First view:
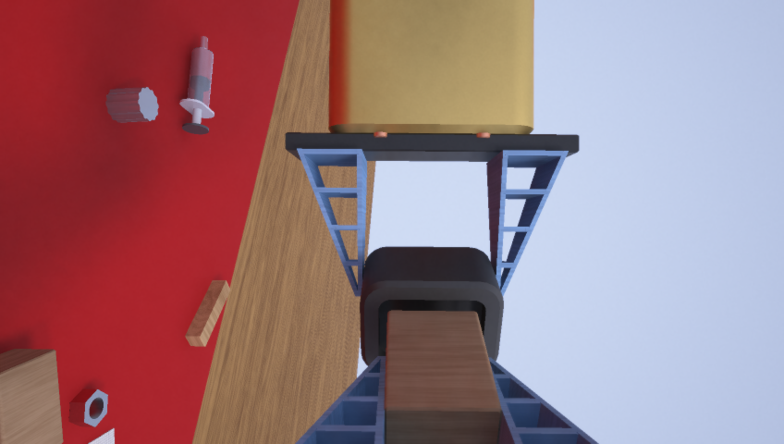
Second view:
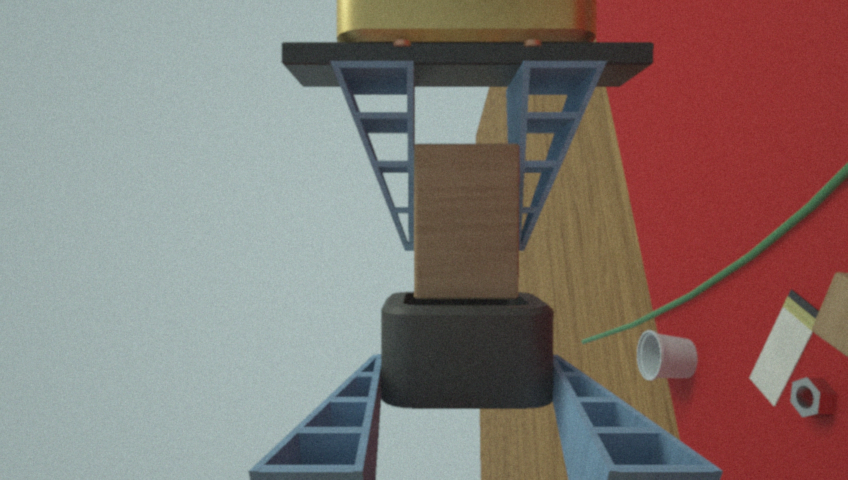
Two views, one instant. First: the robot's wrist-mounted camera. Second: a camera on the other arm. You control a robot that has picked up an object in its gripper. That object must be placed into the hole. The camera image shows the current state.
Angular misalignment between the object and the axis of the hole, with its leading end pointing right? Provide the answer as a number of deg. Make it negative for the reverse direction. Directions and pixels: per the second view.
0.0
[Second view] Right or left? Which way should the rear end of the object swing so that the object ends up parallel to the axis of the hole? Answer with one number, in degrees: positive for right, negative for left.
0.0
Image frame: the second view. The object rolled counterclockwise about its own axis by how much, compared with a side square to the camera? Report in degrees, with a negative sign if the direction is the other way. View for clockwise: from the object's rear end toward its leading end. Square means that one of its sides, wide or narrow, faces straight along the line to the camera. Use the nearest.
4.2
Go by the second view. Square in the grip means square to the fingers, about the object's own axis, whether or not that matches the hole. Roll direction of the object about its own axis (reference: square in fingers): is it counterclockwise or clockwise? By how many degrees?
0.0 degrees
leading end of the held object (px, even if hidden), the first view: (431, 336)
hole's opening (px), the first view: (431, 334)
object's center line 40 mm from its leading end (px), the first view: (441, 436)
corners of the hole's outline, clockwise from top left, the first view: (378, 299), (487, 300), (480, 367), (378, 366)
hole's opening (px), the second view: (463, 298)
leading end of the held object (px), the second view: (463, 294)
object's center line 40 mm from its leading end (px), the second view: (464, 153)
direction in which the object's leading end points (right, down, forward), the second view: [0.00, 1.00, 0.03]
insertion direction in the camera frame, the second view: [0.00, 1.00, 0.03]
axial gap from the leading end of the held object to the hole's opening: 1.1 mm
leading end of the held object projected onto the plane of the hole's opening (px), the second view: (463, 298)
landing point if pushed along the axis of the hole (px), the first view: (431, 334)
